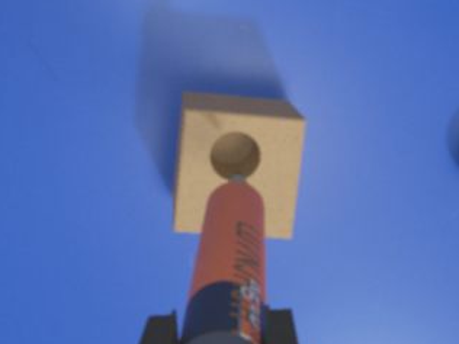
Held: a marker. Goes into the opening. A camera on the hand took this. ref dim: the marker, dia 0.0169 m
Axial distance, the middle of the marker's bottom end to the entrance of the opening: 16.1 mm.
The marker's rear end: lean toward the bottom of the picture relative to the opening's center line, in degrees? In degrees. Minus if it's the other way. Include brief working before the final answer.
Leading end at [238, 174]
50 mm back along its center line: [233, 228]
If it were straight, that would be at [254, 221]
The difference has a component of 7.2 px toward the bottom of the picture
At about 3.57 px/mm, that's 7.2 / 3.57 = 2.0 mm
Its rear end leans asin(2.0 / 50) = 2° that way, so its leading end points toward the top of the picture
Answer: 2
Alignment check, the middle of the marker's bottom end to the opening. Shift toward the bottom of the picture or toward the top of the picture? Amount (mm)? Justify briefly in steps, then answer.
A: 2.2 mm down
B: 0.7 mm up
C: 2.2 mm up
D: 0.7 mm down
Leading end at [238, 174], opening at [235, 156]
Gap along the axis ≈ 16.1 mm
Pushed straight in, it lands at [234, 162]
Its miss has a component of 6.0 px toward the bottom of the picture
Scale that way ≈ 2.79 px/mm
Offset = 6.0 / 2.79 = 2.2 mm
Answer: C
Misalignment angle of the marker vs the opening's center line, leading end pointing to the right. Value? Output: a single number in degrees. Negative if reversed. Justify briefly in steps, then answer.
Leading end at [238, 174]
50 mm back along its center line: [233, 228]
If it were straight, that would be at [254, 221]
The difference has a component of 20.9 px to the left
At about 3.72 px/mm, that's 20.9 / 3.72 = 5.6 mm
Its rear end leans asin(5.6 / 50) = 6° that way, so its leading end points to the right
Answer: 6
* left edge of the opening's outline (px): [209, 157]
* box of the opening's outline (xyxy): [209, 131, 260, 181]
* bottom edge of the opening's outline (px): [235, 181]
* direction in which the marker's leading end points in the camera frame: [-0.05, -0.23, 0.97]
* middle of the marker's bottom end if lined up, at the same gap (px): [239, 167]
